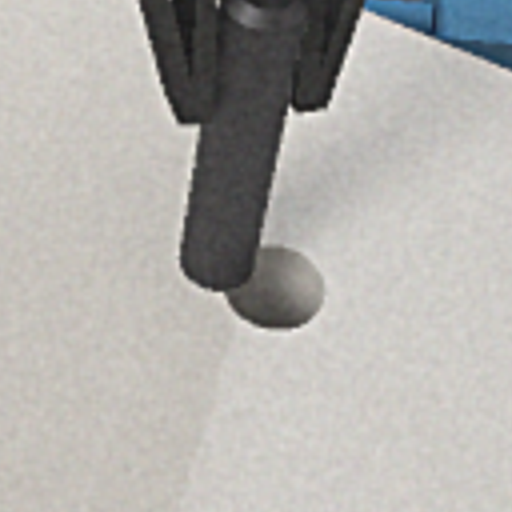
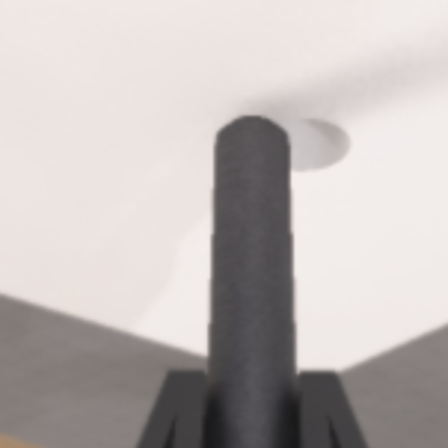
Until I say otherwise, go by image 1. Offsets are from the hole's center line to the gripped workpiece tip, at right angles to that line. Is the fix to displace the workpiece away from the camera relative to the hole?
No
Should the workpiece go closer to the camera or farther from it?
Closer
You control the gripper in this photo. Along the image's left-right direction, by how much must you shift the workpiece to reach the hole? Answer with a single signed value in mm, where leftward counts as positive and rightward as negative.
-6.2 mm
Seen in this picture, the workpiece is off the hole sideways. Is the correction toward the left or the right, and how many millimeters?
Toward the right, 6.2 mm
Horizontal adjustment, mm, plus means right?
6.2 mm
